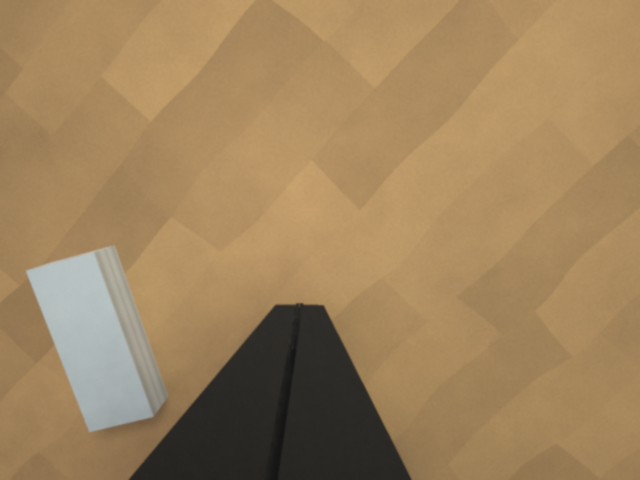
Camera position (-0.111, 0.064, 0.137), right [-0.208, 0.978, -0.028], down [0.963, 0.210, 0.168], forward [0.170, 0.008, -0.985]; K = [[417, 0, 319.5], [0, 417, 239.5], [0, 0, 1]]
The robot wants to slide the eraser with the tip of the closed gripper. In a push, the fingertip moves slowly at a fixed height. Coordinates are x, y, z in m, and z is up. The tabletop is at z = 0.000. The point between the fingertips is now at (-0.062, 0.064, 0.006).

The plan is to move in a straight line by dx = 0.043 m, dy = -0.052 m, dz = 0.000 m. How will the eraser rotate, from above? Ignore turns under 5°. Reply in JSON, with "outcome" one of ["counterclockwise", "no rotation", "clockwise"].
{"outcome": "clockwise"}
